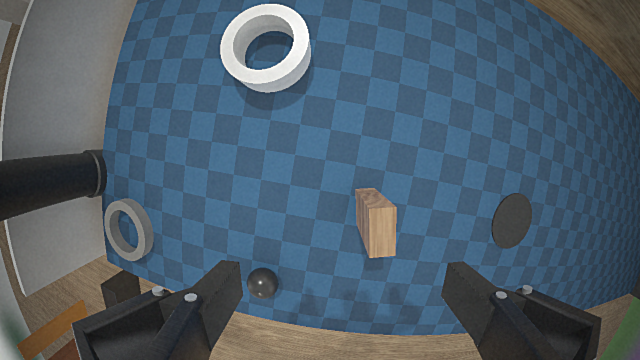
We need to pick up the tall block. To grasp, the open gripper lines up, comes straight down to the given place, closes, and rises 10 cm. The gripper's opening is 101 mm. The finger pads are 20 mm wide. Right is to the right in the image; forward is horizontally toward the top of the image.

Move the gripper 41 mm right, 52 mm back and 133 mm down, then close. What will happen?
The fingers miss it, and close on air.

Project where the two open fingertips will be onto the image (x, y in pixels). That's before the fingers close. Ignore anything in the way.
(326, 261) and (419, 259)
